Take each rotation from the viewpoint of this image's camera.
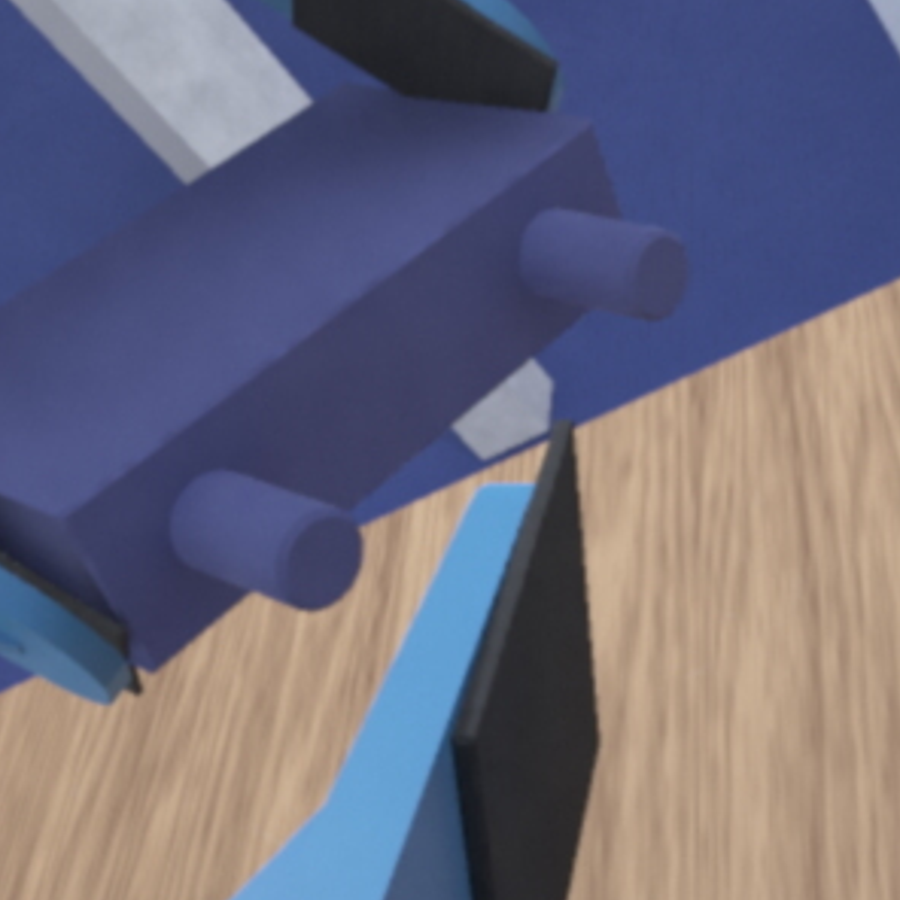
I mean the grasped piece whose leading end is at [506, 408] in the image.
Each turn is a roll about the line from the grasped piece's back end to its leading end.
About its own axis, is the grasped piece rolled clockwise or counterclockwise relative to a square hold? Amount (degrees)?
Clockwise, 15°
